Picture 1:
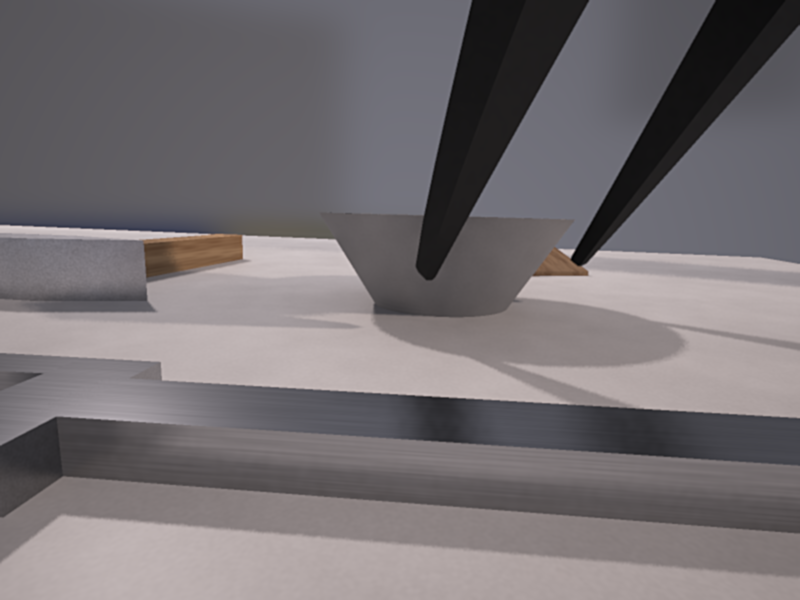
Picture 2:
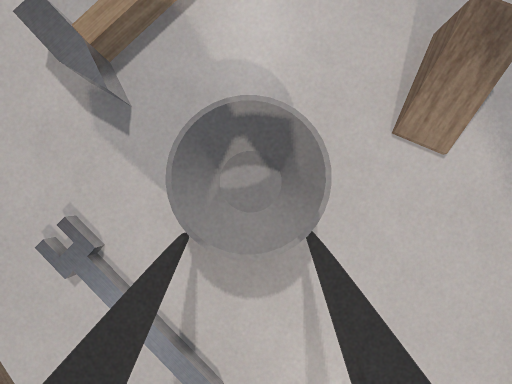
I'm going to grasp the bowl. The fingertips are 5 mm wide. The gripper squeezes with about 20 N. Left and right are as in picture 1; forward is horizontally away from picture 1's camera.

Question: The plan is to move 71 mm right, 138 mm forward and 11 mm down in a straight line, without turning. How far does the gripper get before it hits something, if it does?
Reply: About 13 mm
